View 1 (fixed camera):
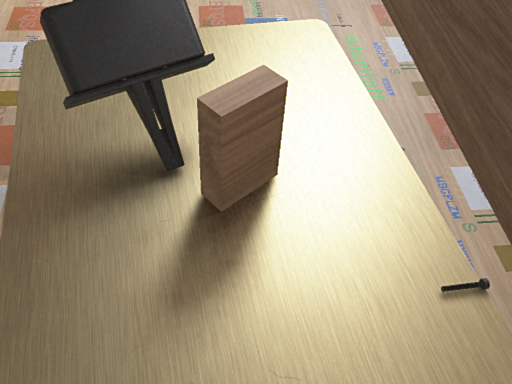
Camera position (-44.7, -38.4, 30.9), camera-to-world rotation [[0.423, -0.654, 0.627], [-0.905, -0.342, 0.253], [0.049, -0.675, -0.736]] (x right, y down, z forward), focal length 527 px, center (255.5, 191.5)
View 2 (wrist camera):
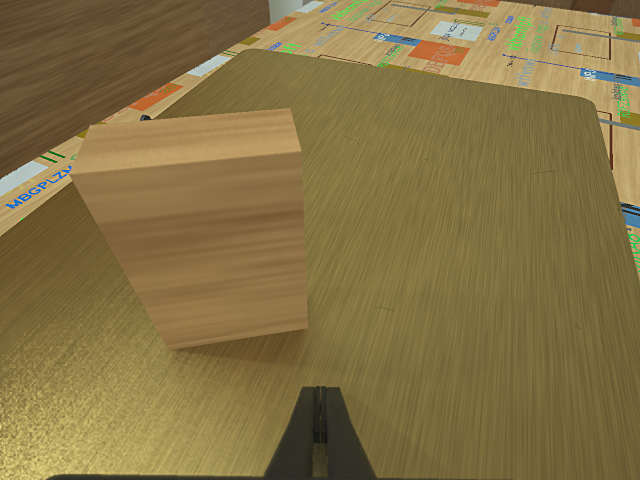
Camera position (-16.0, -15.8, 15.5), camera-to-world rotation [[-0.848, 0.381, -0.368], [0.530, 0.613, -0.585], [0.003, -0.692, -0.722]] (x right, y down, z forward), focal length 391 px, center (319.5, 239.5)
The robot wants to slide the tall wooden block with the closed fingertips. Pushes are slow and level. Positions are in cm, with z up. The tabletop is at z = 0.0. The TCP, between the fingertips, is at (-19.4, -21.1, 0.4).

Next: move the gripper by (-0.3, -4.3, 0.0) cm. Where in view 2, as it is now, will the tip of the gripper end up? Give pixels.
(275, 308)

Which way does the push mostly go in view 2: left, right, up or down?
up

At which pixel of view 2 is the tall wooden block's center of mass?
(220, 246)

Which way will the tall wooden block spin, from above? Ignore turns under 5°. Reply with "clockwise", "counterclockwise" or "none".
counterclockwise
